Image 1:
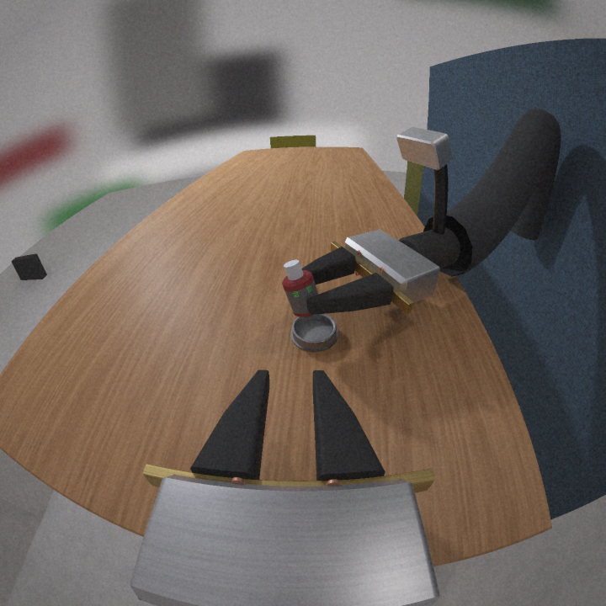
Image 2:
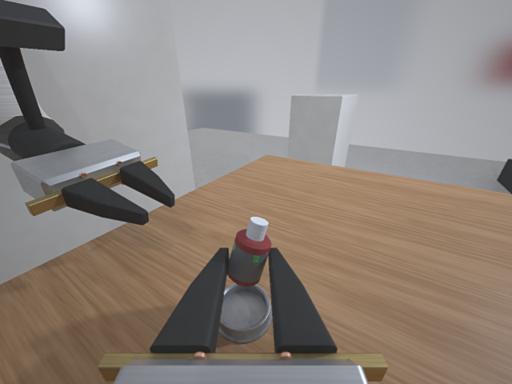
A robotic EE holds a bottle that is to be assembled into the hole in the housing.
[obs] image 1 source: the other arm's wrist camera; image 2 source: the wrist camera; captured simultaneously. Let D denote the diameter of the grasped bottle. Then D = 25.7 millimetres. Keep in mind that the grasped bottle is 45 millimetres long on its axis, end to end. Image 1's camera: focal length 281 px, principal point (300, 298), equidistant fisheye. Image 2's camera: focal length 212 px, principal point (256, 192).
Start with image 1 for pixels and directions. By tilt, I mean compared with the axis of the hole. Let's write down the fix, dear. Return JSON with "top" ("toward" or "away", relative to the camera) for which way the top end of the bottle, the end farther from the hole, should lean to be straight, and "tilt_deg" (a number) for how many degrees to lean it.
{"top": "toward", "tilt_deg": 9.7}
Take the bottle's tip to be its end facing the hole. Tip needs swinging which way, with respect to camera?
Away from the camera.
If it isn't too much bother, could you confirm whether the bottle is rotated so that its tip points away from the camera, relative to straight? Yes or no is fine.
No
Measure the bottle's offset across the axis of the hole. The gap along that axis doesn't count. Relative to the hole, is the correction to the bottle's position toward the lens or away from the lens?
Away from the lens
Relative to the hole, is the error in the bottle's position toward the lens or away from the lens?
Toward the lens
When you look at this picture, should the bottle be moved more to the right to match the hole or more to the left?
right
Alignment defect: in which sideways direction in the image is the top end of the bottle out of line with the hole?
Left
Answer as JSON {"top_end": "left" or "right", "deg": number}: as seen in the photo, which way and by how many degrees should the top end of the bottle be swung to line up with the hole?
{"top_end": "right", "deg": 15.8}
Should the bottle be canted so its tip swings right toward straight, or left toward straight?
Left
